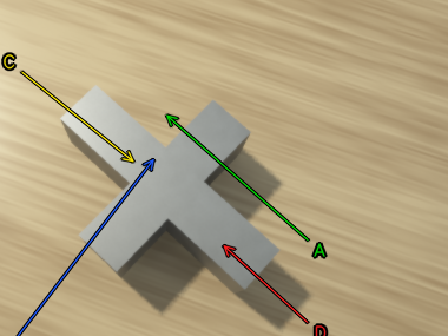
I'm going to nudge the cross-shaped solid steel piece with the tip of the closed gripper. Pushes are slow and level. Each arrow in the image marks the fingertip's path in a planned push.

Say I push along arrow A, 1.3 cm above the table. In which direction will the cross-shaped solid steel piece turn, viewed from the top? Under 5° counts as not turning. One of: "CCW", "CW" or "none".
CCW
